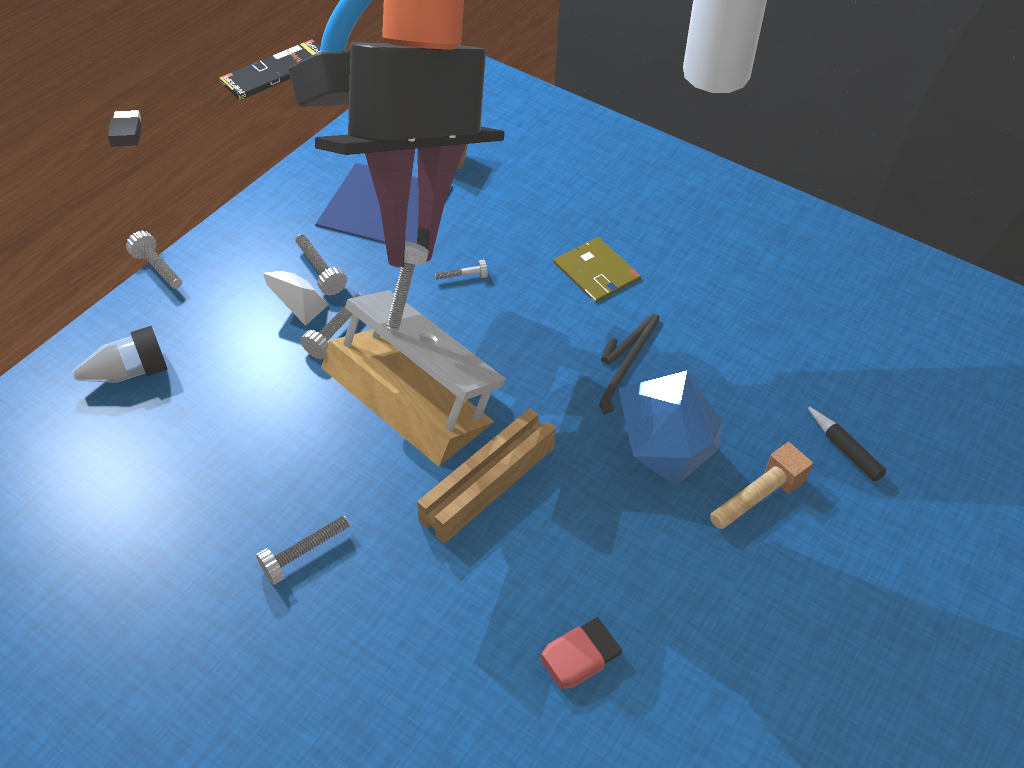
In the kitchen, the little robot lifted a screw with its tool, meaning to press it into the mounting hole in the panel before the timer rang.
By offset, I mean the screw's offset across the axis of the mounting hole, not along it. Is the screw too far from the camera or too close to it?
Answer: Too close to the camera, by 7.5 mm.
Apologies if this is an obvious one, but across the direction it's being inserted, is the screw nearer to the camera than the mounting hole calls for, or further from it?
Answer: nearer
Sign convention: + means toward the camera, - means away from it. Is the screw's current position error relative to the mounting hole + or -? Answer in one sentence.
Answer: The error is +.
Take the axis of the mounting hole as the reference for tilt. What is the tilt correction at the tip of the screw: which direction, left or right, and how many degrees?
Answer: Left, 4°
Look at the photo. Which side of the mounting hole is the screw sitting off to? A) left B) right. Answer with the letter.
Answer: A
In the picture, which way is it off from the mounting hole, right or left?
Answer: left
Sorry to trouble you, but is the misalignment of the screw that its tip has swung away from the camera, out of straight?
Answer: No
